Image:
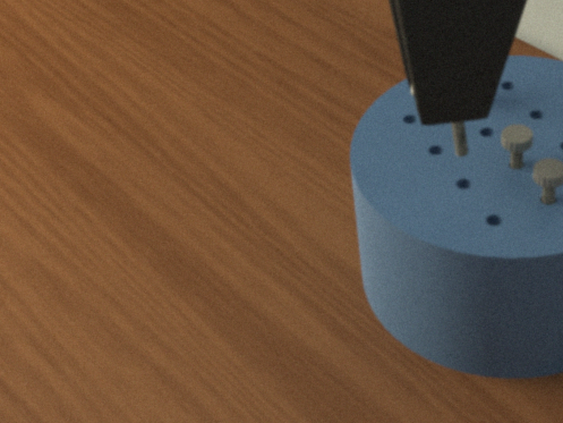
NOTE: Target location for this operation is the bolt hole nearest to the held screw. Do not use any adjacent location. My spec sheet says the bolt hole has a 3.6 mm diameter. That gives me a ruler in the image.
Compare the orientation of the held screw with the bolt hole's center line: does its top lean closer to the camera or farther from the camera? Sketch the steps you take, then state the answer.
If it were straight, the held screw would be seen about 50° from end-on
It's seen about 40° from end-on
Its top leans 50 - 40 = 10° closer to the camera, so its tip points farther from the camera
Answer: Closer

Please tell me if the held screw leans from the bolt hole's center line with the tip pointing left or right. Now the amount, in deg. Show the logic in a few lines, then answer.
Tip at (461, 152)
10 mm back along its center line: (457, 123)
If it were straight, that would be at (461, 117)
The difference has a component of 3.3 px left
At about 4.59 px/mm, that's 3.3 / 4.59 = 0.7 mm
Its top leans asin(0.7 / 10) = 4° that way, so its tip points right
Answer: 4° right

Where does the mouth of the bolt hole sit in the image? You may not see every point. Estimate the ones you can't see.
(463, 183)

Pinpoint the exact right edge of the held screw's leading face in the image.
(468, 151)

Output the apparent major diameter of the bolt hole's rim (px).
16

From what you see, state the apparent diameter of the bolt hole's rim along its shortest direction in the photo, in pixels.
10

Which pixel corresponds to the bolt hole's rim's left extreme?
(456, 184)

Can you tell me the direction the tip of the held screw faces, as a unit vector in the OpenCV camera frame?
[0.17, 0.63, 0.76]

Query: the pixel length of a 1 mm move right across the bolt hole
4.3

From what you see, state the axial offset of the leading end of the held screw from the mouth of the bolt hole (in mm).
9.8

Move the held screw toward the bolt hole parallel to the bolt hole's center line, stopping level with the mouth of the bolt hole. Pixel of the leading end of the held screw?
(462, 185)
